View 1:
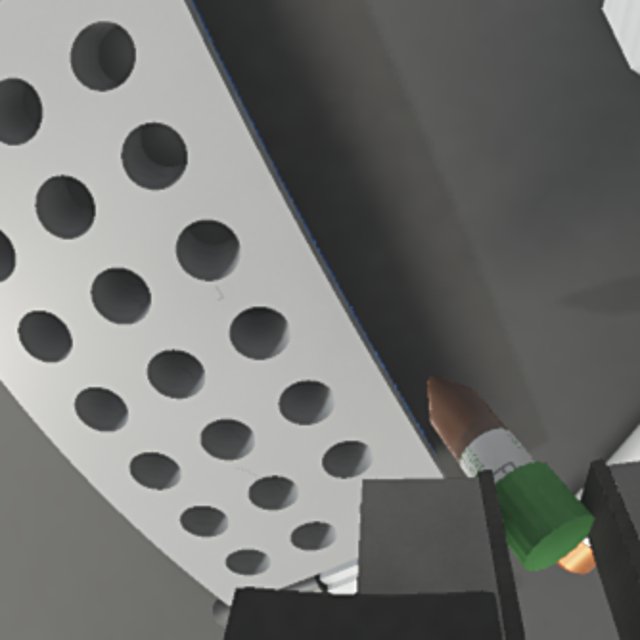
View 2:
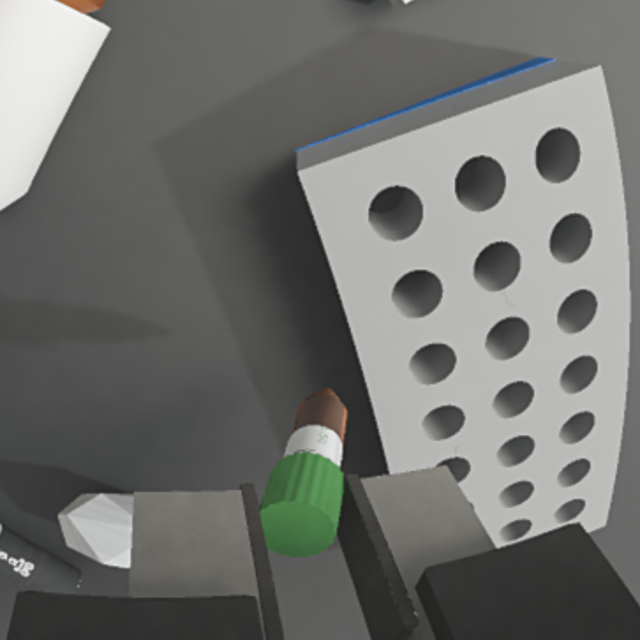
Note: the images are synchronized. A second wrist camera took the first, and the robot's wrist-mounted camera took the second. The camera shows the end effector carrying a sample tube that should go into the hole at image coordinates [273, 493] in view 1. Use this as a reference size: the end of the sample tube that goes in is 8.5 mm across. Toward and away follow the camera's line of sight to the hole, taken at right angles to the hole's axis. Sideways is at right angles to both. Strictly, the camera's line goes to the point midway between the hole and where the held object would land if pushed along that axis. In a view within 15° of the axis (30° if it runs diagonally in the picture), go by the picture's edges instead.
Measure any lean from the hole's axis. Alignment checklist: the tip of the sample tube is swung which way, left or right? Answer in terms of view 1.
left
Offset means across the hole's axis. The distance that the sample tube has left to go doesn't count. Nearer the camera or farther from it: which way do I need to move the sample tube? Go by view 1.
Farther from it.
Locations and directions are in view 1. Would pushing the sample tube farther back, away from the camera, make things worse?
No
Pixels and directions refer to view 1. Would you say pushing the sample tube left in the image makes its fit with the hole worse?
No
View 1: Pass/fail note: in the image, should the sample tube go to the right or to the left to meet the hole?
To the left
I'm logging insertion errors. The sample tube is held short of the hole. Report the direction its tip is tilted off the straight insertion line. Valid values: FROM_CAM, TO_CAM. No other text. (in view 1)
TO_CAM
